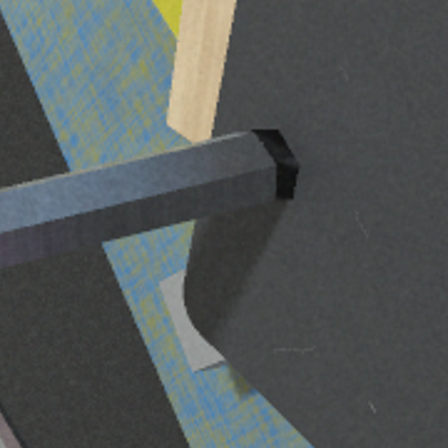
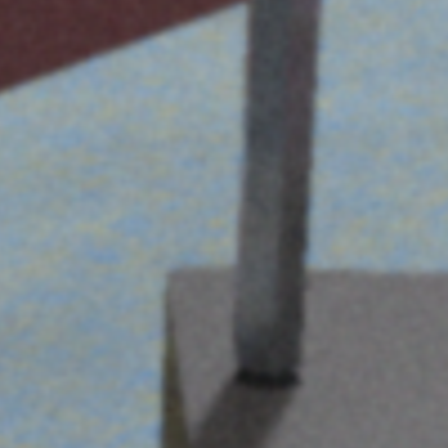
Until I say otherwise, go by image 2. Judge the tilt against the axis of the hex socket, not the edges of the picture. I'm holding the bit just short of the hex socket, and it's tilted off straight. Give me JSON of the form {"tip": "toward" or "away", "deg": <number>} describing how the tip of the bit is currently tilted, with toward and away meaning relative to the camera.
{"tip": "away", "deg": 7}

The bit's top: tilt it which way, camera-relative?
Away from the camera.
